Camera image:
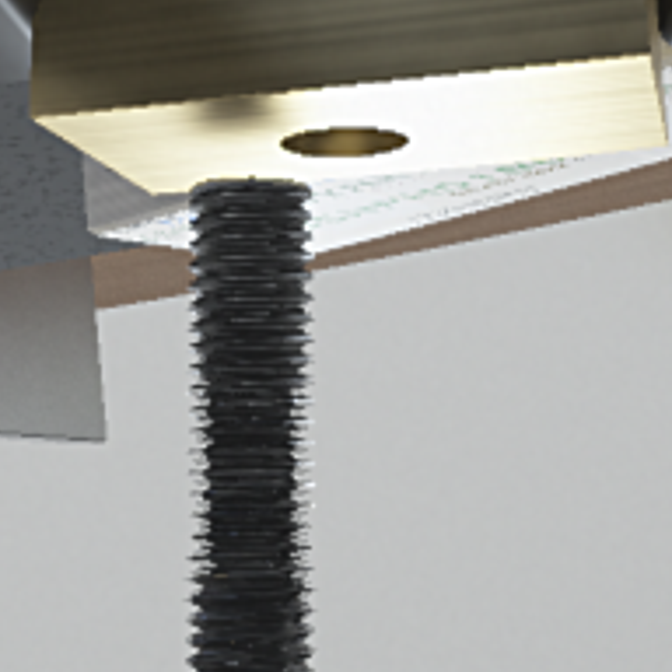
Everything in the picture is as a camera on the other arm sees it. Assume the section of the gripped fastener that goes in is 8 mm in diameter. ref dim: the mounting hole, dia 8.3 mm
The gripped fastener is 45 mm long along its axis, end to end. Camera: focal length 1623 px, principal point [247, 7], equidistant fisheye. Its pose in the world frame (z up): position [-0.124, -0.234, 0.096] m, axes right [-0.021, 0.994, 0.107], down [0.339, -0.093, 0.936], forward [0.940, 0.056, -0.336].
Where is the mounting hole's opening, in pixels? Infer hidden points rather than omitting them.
[344, 143]

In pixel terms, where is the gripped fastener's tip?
[251, 186]

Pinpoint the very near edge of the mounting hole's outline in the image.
[346, 125]

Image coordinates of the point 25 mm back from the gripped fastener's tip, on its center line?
[250, 590]

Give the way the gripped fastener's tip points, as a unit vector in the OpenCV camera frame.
[0.00, -0.96, 0.29]

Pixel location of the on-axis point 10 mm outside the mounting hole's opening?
[349, 301]

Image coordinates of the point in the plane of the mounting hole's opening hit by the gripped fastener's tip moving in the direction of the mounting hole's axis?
[250, 147]

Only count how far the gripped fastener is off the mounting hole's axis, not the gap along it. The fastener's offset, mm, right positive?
-6 mm

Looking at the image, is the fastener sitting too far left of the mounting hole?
Yes

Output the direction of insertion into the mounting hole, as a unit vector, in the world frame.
[0.00, 0.09, -1.00]

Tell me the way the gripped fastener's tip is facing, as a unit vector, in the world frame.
[-0.05, 0.11, -0.99]

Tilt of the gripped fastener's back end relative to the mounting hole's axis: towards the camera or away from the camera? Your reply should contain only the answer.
Away

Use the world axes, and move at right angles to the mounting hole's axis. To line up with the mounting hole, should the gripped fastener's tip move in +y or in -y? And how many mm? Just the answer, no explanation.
+y, 6 mm

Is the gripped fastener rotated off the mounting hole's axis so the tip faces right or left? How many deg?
Right, 1°

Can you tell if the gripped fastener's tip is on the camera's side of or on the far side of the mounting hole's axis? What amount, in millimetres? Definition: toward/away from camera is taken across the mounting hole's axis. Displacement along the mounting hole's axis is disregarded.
Far side, 1 mm
